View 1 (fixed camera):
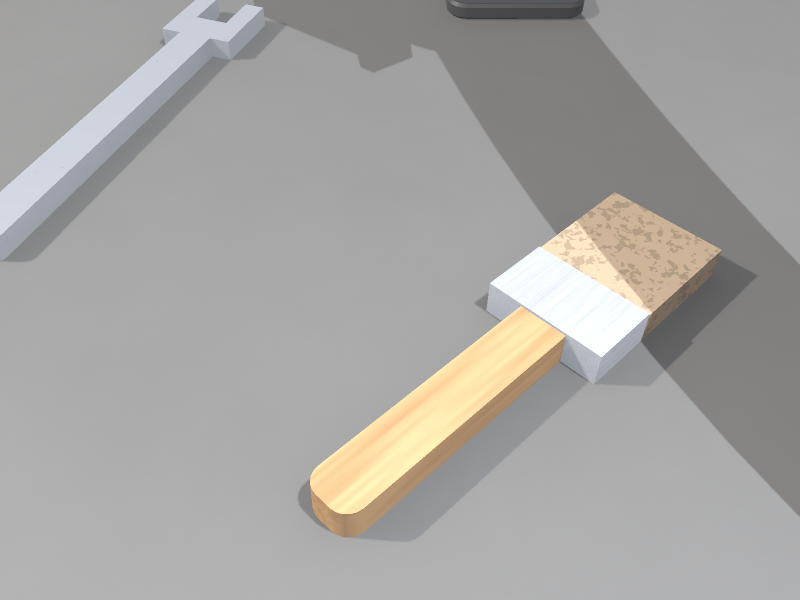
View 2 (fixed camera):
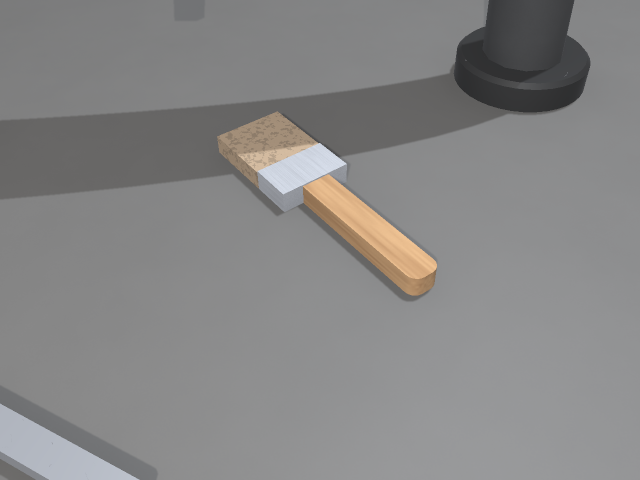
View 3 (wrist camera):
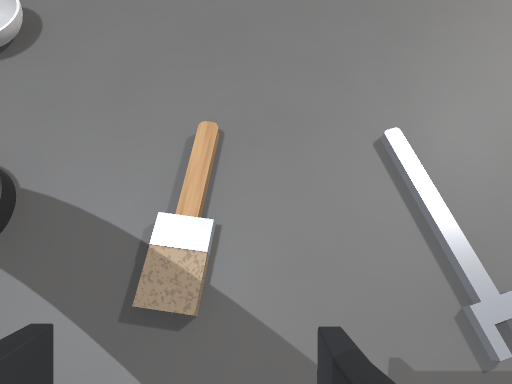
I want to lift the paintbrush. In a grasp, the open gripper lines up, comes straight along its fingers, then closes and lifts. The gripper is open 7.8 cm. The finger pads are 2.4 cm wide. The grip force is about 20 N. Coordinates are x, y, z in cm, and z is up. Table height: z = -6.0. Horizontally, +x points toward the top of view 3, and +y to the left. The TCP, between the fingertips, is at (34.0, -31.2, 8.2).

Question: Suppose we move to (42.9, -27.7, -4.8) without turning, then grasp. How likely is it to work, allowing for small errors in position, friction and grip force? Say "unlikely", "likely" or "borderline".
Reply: likely

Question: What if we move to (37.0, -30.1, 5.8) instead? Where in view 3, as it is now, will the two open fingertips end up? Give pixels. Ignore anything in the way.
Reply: (79, 277) and (272, 279)
